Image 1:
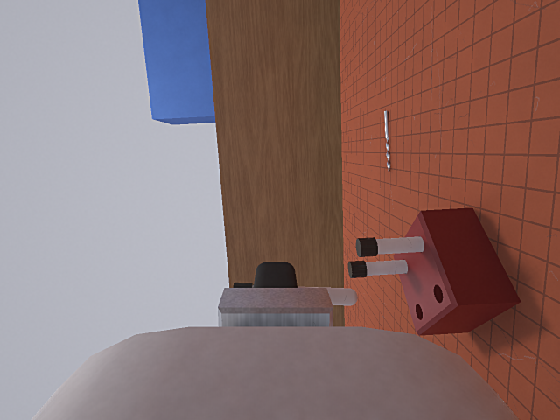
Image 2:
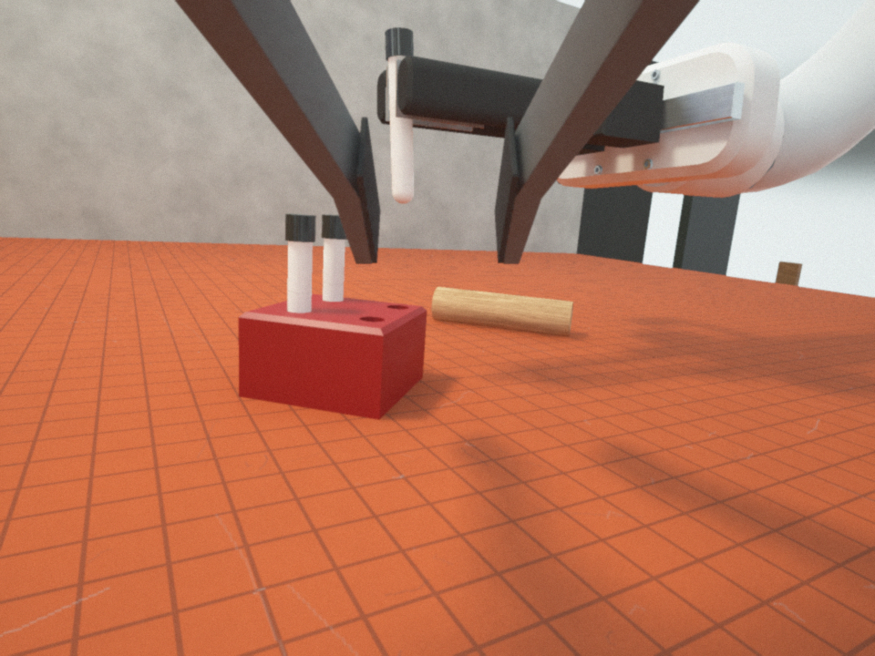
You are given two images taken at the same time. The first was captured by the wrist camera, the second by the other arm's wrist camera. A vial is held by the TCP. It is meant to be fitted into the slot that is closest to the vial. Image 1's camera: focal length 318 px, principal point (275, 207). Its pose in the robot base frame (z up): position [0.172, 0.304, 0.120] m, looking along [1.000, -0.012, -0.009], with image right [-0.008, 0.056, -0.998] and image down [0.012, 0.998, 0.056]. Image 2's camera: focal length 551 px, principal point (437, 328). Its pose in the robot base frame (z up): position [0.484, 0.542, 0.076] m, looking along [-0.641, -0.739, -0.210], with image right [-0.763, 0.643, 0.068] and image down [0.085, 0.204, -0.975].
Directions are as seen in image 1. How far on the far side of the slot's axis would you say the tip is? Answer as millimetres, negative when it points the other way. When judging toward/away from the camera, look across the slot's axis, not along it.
-0.9

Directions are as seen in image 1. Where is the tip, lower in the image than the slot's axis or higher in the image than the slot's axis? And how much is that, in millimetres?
higher, 0.7 mm
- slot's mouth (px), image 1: (438, 293)
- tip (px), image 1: (357, 297)
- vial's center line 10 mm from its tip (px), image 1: (338, 296)
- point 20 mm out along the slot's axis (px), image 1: (401, 295)
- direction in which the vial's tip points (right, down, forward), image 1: [1.00, 0.03, -0.03]
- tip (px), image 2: (403, 203)
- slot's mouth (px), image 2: (397, 307)
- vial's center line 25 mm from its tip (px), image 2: (401, 141)
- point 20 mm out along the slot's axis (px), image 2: (400, 260)
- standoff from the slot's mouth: 43.9 mm
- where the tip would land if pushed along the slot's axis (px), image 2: (397, 306)
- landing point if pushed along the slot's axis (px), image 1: (438, 292)

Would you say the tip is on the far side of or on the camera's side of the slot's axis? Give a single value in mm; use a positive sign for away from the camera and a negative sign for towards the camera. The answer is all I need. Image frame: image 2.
1.1
